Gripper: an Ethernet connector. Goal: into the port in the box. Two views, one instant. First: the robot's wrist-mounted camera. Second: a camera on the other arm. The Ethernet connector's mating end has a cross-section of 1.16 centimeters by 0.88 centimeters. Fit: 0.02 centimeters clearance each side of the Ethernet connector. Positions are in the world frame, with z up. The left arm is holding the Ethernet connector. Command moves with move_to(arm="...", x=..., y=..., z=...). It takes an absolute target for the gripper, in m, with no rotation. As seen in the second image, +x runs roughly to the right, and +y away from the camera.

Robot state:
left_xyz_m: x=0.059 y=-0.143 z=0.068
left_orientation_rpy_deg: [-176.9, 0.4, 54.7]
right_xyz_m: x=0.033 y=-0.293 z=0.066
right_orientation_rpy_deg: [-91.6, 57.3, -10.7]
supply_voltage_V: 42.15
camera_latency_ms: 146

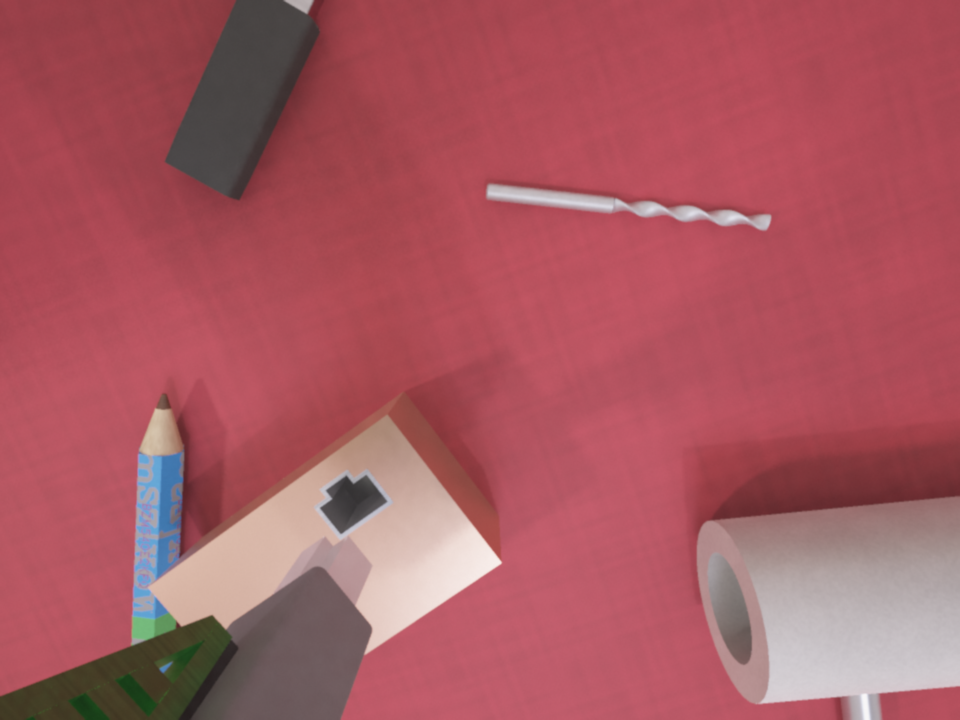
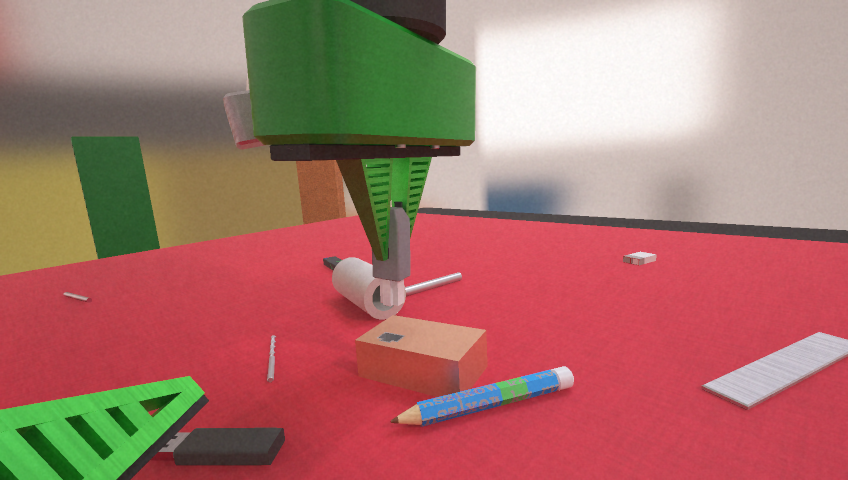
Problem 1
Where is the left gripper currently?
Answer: x=0.059 y=-0.143 z=0.068
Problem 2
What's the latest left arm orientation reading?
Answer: [-176.9, 0.4, 54.7]
